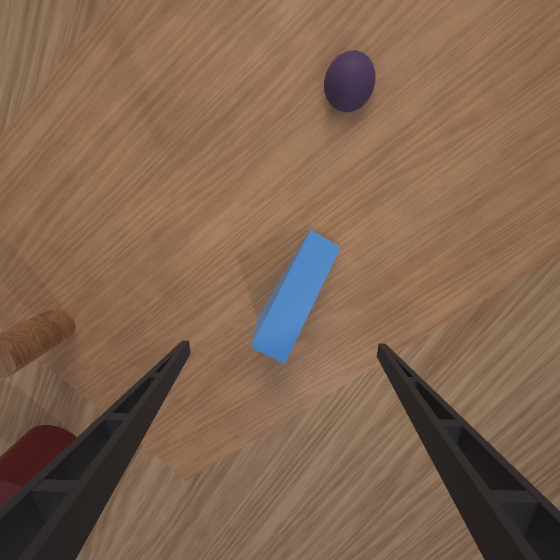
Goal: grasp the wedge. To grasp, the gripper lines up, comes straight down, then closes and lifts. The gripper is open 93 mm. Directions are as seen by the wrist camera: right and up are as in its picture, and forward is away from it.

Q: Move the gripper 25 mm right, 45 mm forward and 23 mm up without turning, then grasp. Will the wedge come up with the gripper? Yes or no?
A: No

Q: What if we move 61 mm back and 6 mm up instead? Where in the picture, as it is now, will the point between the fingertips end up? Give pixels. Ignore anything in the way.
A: (285, 384)

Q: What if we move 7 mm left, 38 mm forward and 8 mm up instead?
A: (270, 320)

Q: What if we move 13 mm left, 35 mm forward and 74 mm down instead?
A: (262, 452)

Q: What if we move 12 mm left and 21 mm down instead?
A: (258, 391)

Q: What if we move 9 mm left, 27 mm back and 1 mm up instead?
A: (260, 363)

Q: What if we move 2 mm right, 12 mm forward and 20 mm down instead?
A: (286, 379)

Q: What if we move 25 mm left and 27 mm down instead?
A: (231, 403)
